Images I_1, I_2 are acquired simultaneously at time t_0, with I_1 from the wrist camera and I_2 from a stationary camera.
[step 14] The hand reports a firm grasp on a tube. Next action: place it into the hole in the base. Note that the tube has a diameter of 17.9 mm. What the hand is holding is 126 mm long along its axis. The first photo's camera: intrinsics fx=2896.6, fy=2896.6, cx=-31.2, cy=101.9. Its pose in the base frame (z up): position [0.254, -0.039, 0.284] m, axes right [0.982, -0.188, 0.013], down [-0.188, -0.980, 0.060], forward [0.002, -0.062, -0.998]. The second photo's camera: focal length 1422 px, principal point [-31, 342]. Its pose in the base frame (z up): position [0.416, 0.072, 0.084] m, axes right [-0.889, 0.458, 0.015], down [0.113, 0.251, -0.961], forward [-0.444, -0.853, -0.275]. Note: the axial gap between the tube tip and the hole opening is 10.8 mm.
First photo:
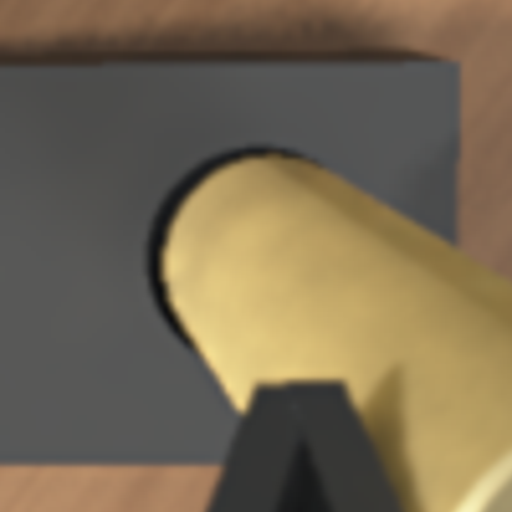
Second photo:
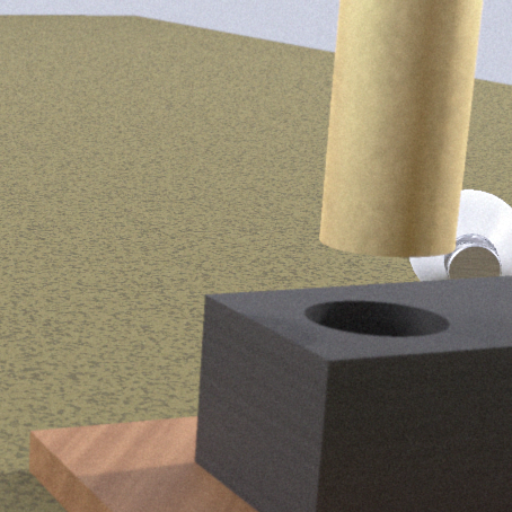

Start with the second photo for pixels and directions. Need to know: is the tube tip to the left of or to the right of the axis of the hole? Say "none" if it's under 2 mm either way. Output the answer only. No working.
none
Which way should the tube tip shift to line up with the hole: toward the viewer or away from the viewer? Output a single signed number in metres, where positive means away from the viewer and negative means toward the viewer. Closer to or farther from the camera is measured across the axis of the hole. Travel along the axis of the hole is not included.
0.0007
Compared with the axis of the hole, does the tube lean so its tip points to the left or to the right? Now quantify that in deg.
0.0 degrees
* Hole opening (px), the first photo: [258, 259]
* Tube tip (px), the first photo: [273, 264]
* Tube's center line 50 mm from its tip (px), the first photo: [363, 351]
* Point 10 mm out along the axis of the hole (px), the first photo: [272, 272]
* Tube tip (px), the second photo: [386, 243]
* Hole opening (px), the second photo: [375, 317]
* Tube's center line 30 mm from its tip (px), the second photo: [408, 19]
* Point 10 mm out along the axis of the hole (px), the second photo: [382, 247]
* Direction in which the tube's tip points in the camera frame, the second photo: [-0.02, 0.96, 0.28]
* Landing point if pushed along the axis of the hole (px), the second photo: [379, 319]
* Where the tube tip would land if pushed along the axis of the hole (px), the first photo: [259, 249]
